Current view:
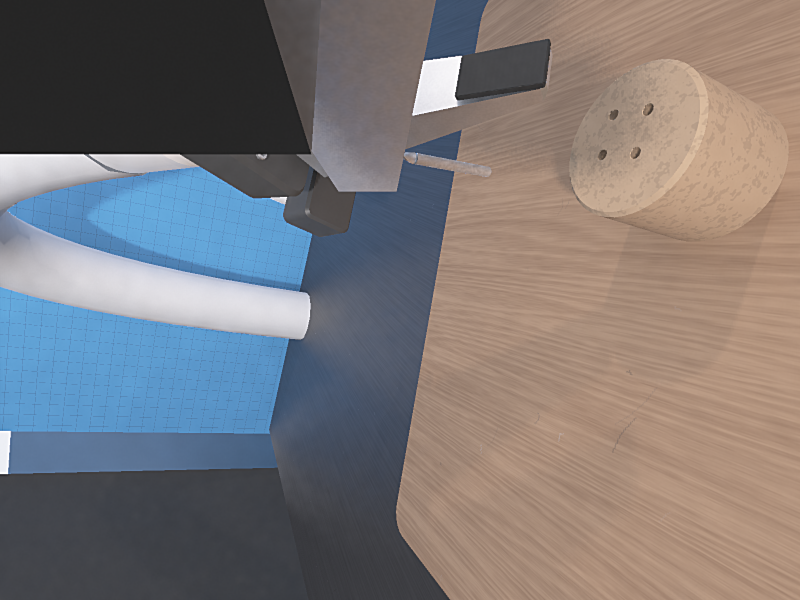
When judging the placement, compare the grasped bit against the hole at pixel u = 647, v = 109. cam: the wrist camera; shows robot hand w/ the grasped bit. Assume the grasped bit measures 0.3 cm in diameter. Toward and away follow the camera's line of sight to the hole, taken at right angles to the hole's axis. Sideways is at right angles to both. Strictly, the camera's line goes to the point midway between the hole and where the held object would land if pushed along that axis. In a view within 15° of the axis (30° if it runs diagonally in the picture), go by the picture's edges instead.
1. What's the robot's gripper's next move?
Tilt the grasped bit's tail end 5° up in the image and 4° farther from the camera, pivoting on its leading end. Shift the grasped bit 30.9 mm up in the image and 11.6 mm closer to the camera. Then slide it straight in.
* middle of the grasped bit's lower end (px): [488, 172]
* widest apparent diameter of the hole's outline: 13 px
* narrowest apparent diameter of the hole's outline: 8 px
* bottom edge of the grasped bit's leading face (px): [487, 177]
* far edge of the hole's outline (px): [643, 108]
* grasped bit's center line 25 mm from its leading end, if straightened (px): [416, 149]
